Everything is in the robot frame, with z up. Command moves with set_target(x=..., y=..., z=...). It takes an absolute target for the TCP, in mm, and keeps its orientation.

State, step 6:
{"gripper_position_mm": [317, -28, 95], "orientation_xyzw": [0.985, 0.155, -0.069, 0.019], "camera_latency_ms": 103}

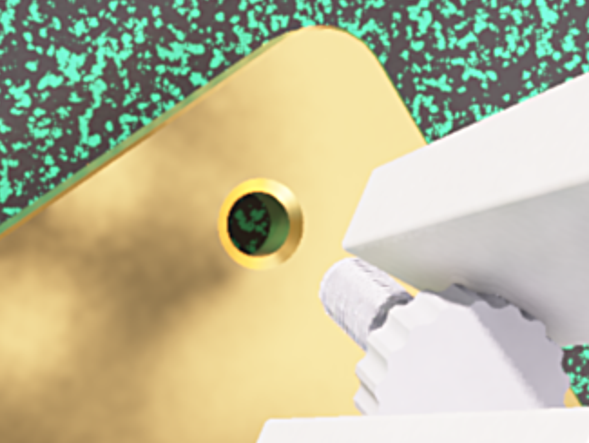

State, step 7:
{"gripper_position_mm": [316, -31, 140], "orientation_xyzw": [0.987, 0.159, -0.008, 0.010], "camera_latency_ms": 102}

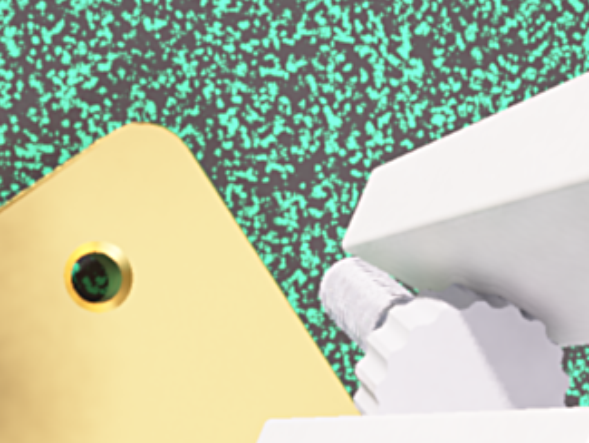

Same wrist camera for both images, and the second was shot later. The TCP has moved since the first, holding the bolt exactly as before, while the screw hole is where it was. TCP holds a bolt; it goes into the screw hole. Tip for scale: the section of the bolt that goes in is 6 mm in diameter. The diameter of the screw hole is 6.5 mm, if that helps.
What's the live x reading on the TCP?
316
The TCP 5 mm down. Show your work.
Now at [316, -31, 140]
Move by [0, 0, -5]
x: 316 + 0 = 316
y: -31 + 0 = -31
z: 140 - 5 = 135
Final answer: set_target(x=316, y=-31, z=135)
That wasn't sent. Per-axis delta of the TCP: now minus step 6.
[-1, -3, 45]
